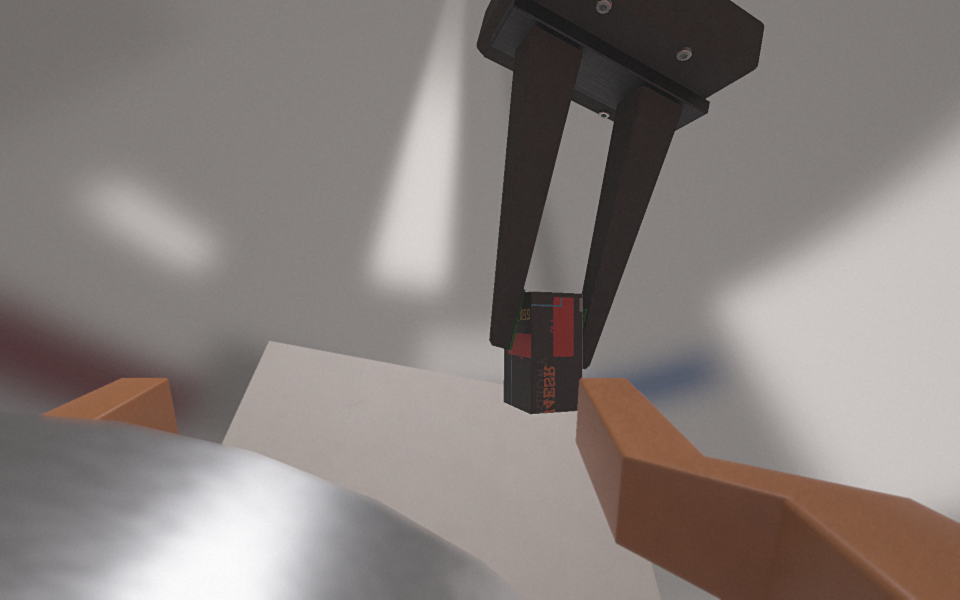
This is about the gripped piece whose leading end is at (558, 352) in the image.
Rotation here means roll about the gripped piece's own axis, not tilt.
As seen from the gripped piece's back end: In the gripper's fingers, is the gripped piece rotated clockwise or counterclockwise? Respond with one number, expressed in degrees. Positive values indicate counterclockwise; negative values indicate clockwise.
-14
